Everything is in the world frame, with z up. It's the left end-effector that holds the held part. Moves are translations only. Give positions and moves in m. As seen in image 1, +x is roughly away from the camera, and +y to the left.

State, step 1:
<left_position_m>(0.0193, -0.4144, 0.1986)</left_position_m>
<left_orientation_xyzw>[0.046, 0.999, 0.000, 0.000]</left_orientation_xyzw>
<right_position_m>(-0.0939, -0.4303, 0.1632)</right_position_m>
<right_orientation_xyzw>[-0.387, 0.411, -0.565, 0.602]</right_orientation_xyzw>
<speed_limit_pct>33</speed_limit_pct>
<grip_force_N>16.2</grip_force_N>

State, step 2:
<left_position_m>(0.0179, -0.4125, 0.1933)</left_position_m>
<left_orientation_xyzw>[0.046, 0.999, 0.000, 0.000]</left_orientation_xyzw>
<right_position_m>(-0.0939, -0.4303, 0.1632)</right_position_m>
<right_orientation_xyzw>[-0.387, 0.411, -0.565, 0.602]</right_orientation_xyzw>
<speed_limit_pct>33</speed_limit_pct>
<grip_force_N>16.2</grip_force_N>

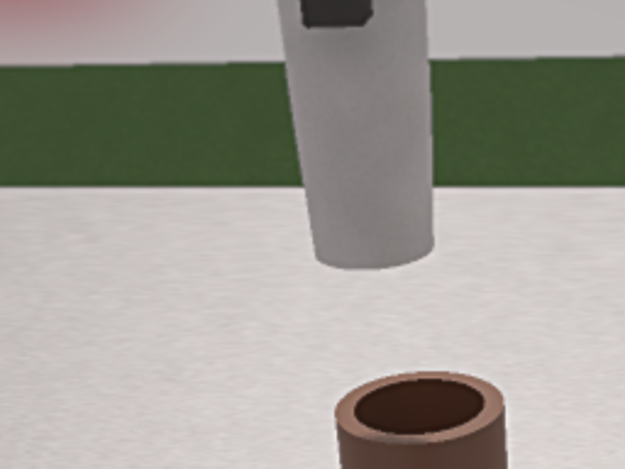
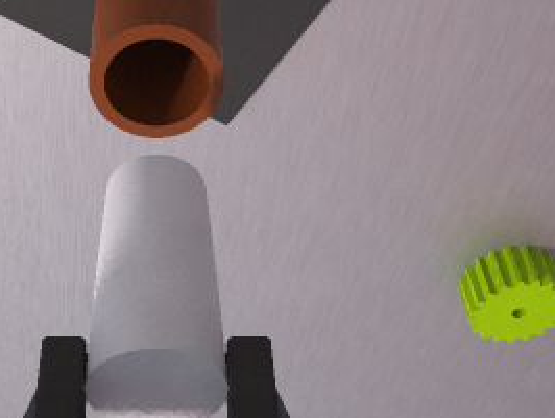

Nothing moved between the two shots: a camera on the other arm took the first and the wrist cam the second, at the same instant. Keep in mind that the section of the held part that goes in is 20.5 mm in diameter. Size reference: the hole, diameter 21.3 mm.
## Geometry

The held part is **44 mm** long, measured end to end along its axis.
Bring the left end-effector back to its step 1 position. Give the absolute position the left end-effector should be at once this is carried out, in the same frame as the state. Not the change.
(0.0193, -0.4144, 0.1986)
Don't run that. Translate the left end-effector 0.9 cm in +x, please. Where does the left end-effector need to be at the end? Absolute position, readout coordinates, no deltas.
(0.0269, -0.4125, 0.1933)
